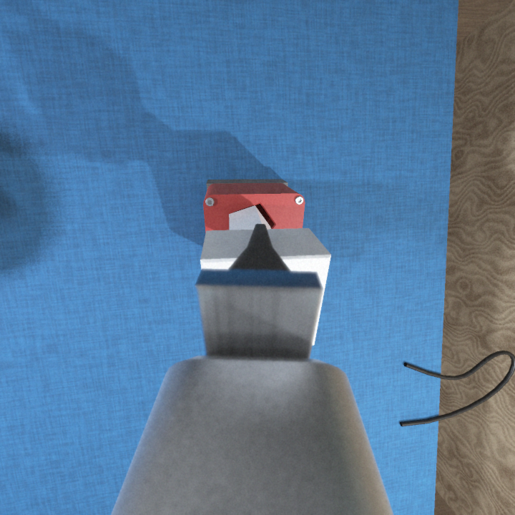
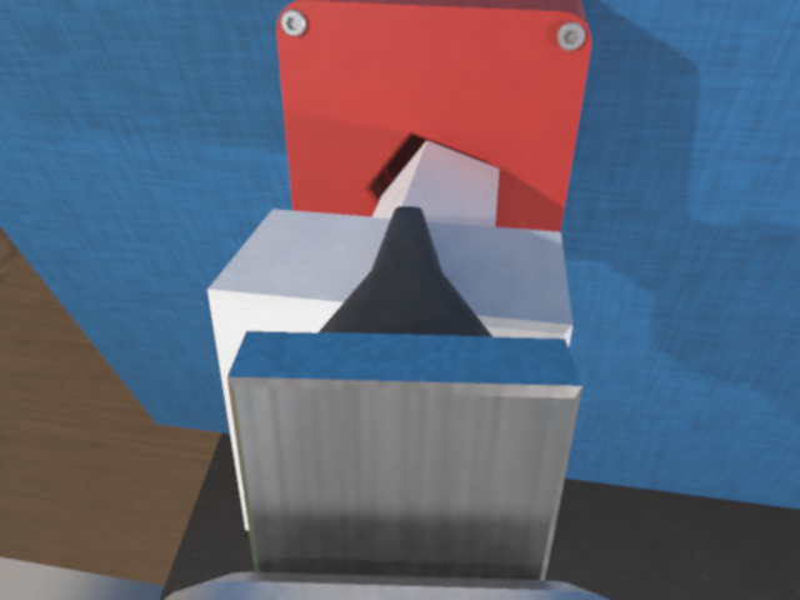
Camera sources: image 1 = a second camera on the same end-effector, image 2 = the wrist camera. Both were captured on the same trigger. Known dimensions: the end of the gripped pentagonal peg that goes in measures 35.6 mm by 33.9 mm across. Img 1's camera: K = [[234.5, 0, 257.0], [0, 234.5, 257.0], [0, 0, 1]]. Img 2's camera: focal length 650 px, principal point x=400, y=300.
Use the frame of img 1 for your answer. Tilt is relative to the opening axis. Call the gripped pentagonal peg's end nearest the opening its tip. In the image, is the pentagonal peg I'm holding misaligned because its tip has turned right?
Yes
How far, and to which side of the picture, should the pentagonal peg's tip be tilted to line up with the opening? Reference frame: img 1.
2° to the left
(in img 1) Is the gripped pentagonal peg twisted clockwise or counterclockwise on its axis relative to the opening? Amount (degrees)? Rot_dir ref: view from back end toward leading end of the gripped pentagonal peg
0°
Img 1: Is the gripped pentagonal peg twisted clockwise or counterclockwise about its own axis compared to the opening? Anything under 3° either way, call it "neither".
neither
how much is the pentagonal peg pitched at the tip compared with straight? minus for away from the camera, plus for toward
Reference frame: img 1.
+2°
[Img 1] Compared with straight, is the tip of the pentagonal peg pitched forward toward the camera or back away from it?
The tip is pitched forward toward the camera.
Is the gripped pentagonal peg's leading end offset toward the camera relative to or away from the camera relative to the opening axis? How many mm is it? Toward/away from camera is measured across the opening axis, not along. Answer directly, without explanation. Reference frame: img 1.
toward, 1.7 mm
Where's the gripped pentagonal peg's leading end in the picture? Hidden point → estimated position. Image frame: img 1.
x=247, y=226
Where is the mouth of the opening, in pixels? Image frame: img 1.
x=253, y=225
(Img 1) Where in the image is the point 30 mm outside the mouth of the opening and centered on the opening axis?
x=258, y=237
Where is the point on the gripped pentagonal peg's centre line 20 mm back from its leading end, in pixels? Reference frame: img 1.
x=249, y=236
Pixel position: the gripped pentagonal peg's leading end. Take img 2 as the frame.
x=444, y=200
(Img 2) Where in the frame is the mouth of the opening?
x=429, y=194
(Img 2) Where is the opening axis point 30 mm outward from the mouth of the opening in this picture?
x=413, y=241
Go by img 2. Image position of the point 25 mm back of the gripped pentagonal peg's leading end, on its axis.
x=435, y=237
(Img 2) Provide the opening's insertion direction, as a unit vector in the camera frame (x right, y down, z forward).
[0.18, -0.55, 0.82]
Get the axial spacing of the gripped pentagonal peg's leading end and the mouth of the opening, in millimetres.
3.7 mm
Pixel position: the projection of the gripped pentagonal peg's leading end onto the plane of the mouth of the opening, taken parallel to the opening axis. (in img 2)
x=445, y=195
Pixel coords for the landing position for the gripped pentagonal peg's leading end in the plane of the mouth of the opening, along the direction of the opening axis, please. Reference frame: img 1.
x=247, y=225
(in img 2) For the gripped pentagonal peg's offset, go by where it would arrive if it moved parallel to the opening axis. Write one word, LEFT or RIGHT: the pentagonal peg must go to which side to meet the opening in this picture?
LEFT
